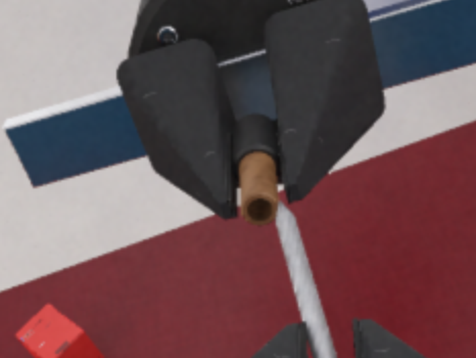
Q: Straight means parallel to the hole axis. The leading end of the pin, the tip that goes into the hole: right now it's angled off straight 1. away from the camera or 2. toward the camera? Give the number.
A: 2

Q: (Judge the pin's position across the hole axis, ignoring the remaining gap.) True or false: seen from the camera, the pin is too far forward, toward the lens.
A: True

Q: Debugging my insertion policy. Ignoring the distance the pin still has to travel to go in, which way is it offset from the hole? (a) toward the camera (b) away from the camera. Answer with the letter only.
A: a

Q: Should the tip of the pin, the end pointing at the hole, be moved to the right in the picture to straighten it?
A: Yes

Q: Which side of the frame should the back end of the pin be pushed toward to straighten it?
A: Left

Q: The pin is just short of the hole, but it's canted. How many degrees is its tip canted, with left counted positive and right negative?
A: +6°

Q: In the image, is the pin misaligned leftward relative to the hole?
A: No
